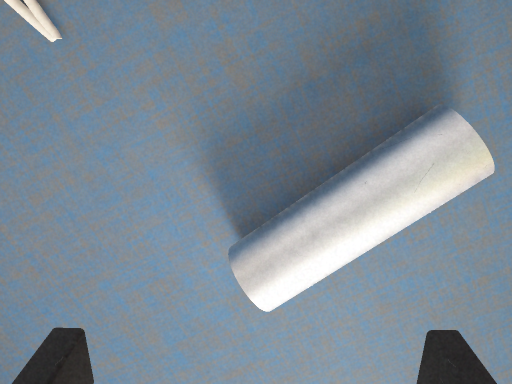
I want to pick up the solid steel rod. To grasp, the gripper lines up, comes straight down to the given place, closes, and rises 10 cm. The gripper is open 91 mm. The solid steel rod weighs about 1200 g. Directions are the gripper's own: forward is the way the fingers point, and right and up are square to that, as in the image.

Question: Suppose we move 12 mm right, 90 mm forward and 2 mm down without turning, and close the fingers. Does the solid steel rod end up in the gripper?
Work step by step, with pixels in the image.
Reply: Open fingertips: (190, 224) and (370, 225)
Their height above the table: 21 mm
Way in: a finger hits the solid steel rod at (385, 223).
Answer: No

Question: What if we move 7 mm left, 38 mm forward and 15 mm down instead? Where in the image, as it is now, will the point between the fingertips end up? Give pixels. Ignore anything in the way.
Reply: (238, 312)

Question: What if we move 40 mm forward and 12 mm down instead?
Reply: (255, 303)
